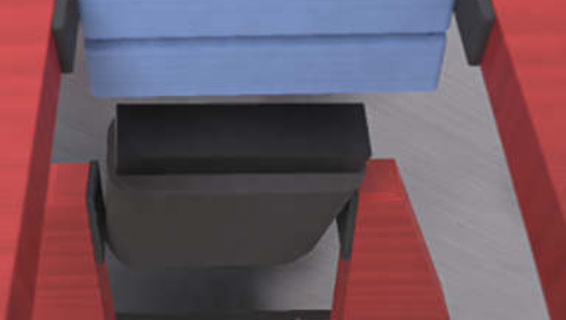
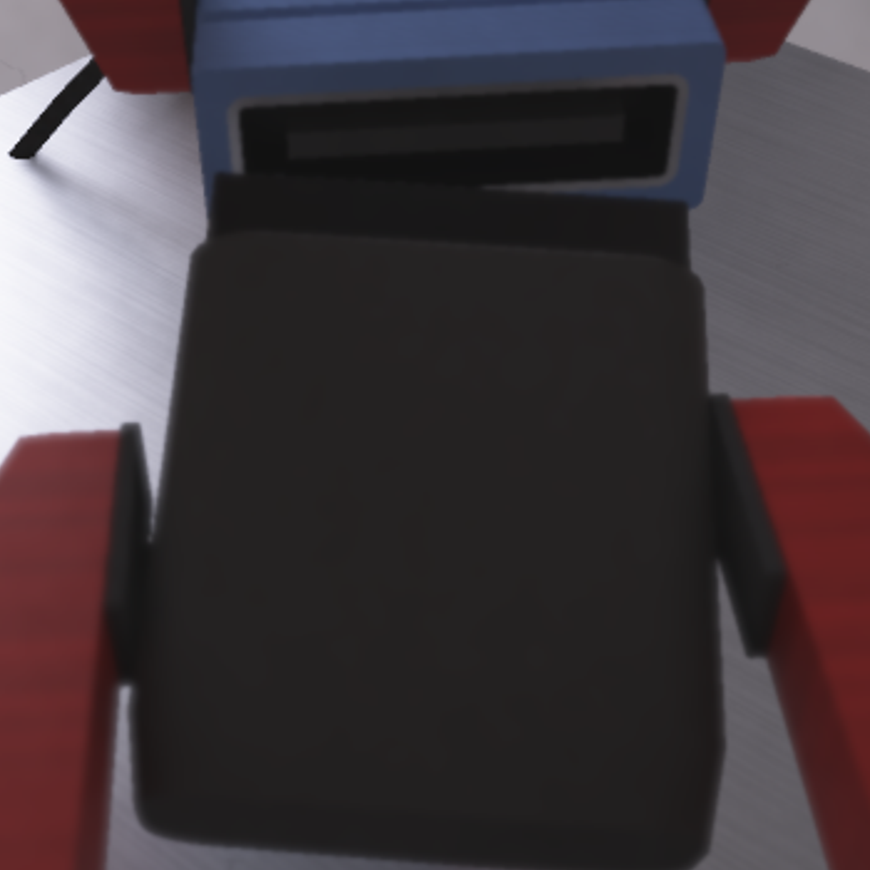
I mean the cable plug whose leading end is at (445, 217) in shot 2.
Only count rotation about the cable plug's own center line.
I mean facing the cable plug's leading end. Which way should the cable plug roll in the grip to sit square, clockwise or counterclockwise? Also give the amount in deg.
clockwise, 2 deg
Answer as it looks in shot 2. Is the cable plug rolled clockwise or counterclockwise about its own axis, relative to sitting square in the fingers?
clockwise
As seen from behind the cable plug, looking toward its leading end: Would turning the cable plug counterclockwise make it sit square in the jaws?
yes
